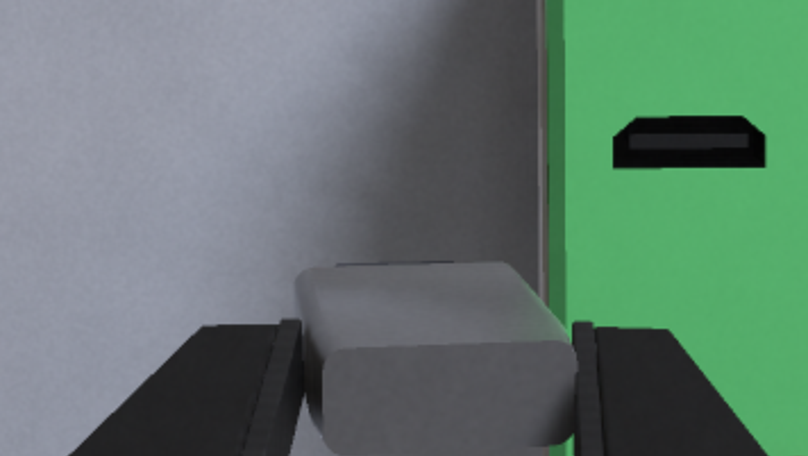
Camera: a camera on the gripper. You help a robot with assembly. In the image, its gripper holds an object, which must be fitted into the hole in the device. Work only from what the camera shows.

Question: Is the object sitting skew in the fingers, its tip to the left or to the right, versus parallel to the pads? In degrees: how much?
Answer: 10° left

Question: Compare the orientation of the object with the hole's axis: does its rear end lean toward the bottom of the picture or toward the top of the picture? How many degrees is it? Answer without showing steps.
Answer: 0°

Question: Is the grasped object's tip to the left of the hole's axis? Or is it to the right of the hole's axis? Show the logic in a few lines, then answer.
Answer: Tip at [394, 287], hole at [689, 142]
Gap along the axis ≈ 13.3 mm
Pushed straight in, it lands at [404, 256]
Its miss has a component of 285.3 px to the left
Scale that way ≈ 10.65 px/mm
Offset = 285.3 / 10.65 = 26.8 mm
Answer: Left

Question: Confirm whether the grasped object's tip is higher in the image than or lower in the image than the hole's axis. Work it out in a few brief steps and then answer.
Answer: Tip at [394, 287], hole at [689, 142]
Gap along the axis ≈ 13.3 mm
Pushed straight in, it lands at [404, 256]
Its miss has a component of 112.7 px toward the bottom of the picture
Scale that way ≈ 10.5 px/mm
Offset = 112.7 / 10.5 = 10.7 mm
Answer: Lower

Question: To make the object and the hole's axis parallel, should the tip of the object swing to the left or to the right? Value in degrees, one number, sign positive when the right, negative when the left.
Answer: +10

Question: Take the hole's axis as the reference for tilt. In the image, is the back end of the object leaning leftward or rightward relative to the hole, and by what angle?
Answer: Rightward, 10°
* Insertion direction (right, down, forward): [-0.04, -0.18, 0.98]
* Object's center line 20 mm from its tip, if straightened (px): [375, 344]
